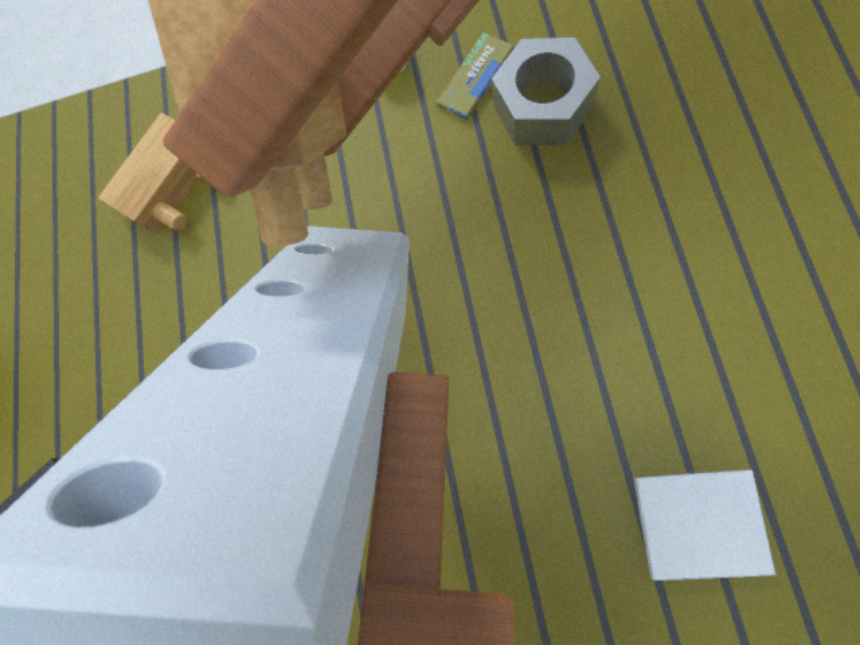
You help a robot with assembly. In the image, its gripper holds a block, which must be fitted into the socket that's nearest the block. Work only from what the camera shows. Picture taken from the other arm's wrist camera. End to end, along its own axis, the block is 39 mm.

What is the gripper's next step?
Tilt the block's tail end 10° right, pivoting on its leading end. Twist it 2° clockwise, as seen from its tail end. Shift the block 1.0 mm left and 4.3 mm away from the camera. Then slide it straight in.
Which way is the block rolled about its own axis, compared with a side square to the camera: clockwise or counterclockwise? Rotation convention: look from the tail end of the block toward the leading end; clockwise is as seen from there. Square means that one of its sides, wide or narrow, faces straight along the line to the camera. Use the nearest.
Clockwise
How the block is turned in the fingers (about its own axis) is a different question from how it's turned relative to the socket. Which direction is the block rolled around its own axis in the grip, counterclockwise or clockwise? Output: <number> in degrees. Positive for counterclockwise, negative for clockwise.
2
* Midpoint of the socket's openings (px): x=299, y=265
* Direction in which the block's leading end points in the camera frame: [0.10, 0.90, 0.41]
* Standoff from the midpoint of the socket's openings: 11.1 mm
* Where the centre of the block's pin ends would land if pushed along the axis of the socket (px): x=304, y=271
